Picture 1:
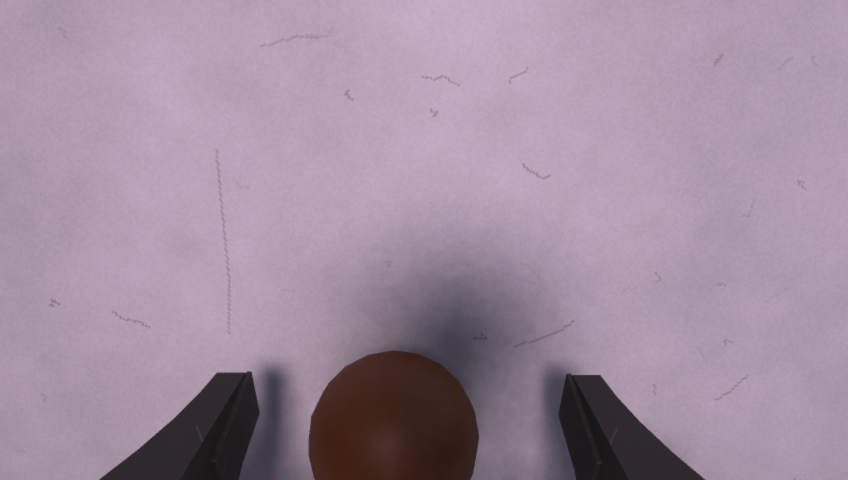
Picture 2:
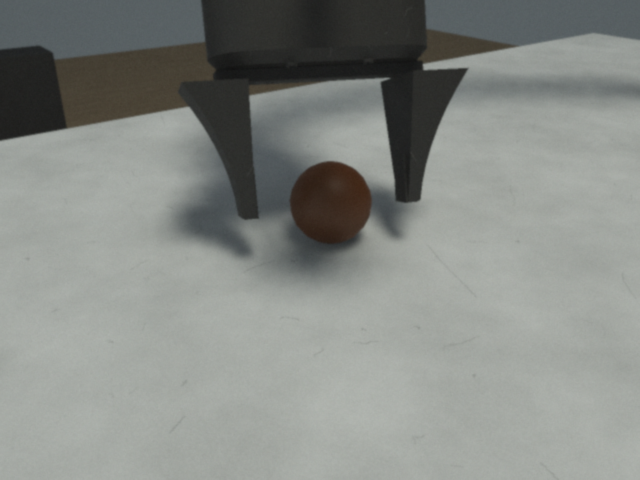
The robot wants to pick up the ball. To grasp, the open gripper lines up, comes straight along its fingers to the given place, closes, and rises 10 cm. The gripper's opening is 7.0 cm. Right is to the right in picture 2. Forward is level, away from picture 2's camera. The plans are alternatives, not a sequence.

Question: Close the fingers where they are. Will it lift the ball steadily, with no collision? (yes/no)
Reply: yes

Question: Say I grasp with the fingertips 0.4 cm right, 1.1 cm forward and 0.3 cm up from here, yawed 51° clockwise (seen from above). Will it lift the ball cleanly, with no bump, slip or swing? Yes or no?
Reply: Yes

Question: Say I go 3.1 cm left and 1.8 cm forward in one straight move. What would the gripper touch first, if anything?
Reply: The ball

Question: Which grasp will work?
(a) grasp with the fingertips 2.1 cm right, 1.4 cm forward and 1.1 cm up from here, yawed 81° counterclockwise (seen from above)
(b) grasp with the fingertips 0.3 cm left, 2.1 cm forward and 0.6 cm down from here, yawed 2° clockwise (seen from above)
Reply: (b)
